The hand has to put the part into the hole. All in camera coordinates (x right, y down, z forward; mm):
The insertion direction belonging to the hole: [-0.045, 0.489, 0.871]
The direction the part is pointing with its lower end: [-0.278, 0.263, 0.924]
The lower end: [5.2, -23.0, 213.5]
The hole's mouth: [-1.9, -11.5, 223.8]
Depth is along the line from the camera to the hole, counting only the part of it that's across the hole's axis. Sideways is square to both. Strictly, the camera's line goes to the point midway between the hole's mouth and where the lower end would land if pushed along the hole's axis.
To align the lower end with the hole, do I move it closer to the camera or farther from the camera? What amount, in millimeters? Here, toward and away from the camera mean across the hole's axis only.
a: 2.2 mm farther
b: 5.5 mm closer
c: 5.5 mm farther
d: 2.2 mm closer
b
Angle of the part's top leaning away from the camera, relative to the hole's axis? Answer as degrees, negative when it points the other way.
-12
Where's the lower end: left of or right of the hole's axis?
right
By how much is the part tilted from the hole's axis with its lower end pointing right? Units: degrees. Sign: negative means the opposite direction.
-15
